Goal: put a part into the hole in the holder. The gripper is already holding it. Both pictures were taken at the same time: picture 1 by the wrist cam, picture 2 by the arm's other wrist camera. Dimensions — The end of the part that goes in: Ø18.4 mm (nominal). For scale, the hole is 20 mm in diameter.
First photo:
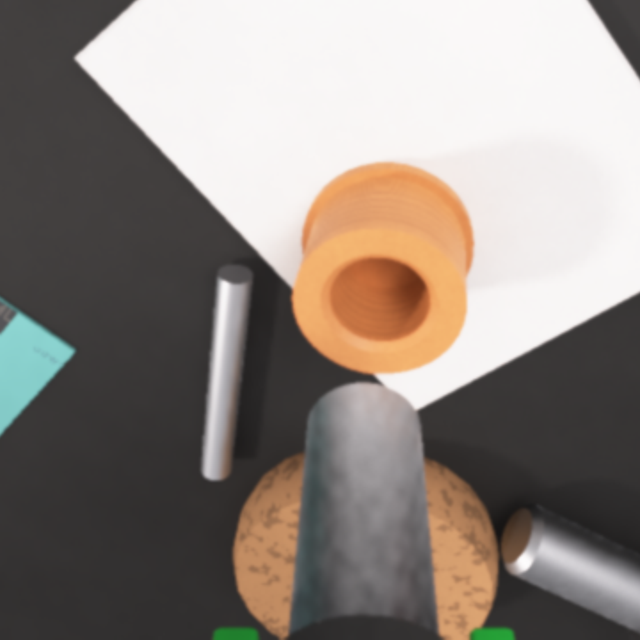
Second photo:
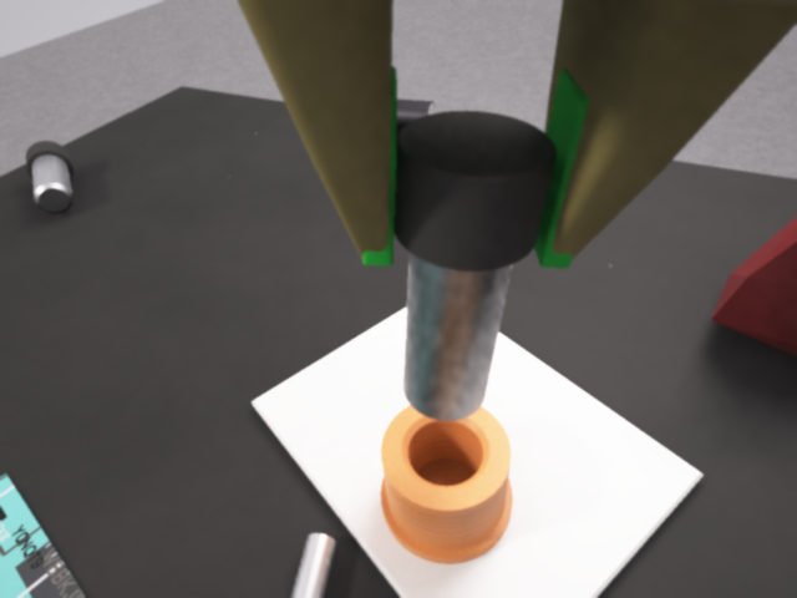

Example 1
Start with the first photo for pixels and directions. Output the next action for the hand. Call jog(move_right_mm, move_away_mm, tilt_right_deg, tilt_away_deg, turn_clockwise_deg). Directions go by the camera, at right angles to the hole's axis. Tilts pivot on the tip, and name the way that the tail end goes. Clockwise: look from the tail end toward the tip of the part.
jog(0.0, -3.7, -5, 2, 0)
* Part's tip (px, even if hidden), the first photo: (363, 419)
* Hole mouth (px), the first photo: (379, 305)
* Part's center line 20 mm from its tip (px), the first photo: (363, 516)
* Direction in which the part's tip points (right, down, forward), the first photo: [0.00, -0.45, 0.89]
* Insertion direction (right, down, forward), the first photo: [0.10, -0.46, 0.88]
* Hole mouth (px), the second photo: (445, 448)
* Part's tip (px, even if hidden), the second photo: (443, 392)
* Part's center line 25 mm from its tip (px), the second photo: (454, 309)
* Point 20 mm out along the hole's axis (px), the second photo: (444, 401)
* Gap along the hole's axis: 27.7 mm
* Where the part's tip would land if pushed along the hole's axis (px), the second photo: (444, 460)
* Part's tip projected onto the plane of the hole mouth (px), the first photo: (377, 320)
